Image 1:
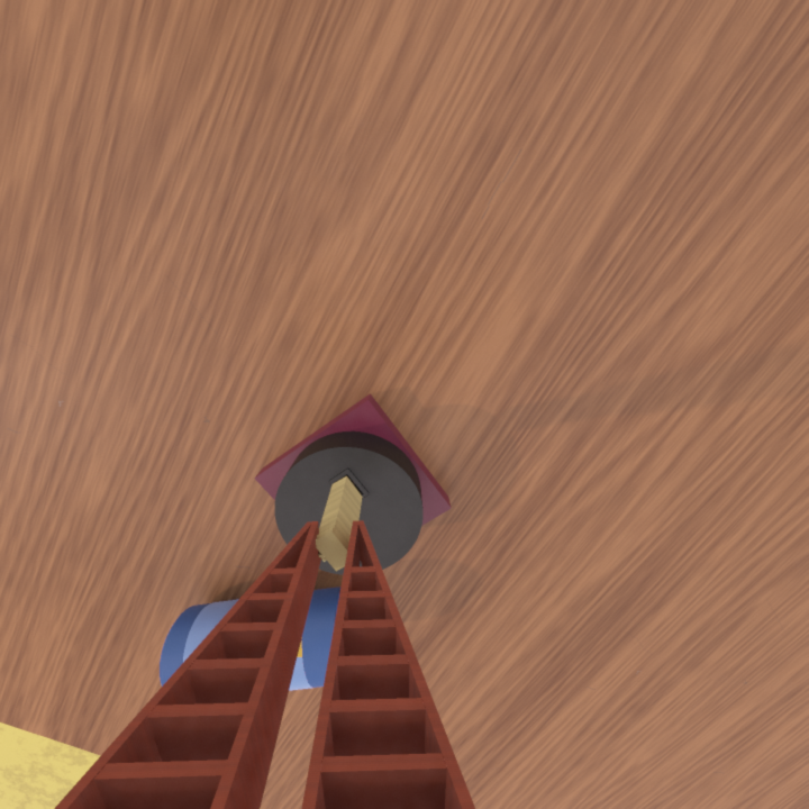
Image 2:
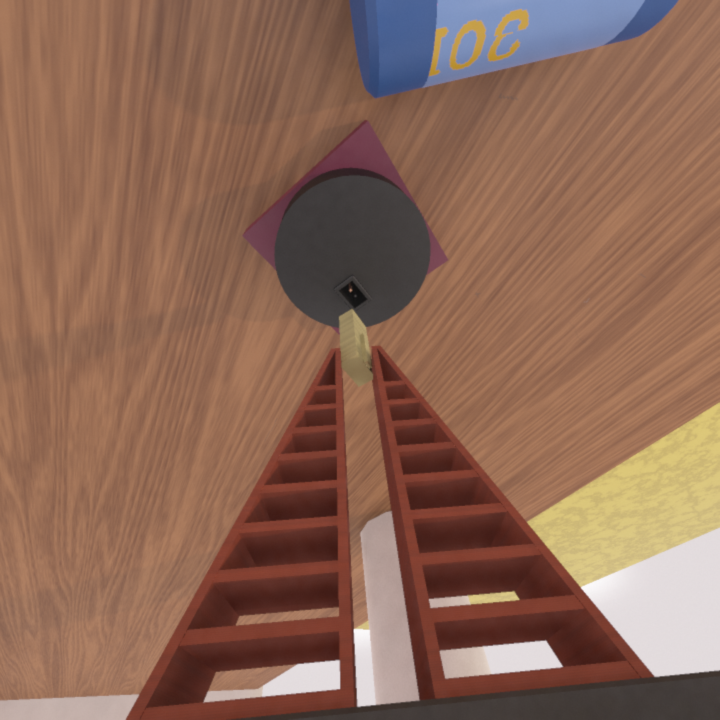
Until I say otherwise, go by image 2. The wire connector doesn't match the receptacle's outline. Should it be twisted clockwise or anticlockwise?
anticlockwise
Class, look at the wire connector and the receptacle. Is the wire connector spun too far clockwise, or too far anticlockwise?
clockwise
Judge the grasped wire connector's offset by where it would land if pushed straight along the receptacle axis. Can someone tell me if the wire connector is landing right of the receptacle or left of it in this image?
It's landing left of it.
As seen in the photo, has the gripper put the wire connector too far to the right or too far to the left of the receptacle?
It has put it too far to the left.
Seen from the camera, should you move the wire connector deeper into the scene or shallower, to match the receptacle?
Shallower
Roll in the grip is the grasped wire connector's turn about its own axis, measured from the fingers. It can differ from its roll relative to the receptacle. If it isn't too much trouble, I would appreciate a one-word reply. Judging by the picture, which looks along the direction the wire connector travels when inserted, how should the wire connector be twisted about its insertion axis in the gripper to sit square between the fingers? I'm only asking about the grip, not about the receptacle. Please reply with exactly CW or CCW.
CW
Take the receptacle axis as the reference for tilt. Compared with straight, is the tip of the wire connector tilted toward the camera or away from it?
The tip is tilted 2° away from the camera.
